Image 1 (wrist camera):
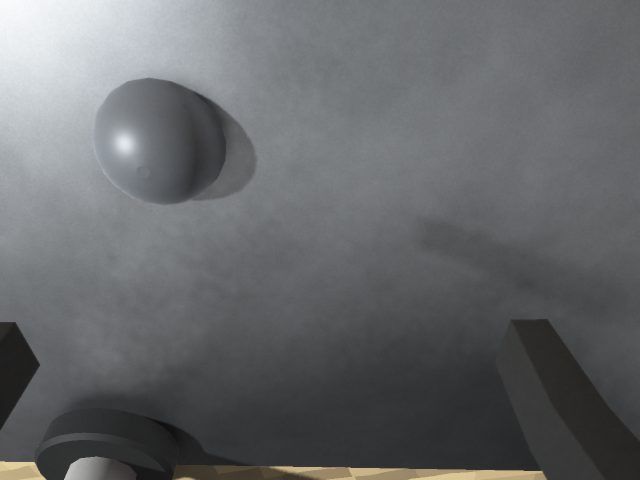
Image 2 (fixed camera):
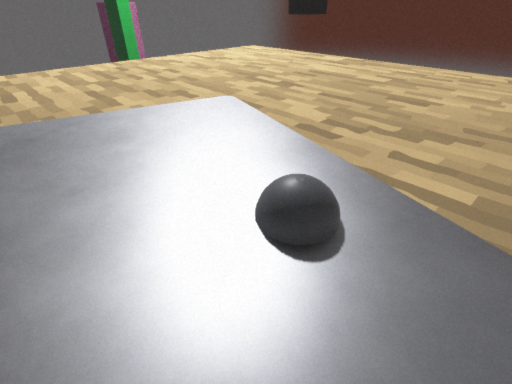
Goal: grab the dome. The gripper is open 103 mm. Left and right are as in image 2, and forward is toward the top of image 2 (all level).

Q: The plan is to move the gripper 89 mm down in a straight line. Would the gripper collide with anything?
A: Yes
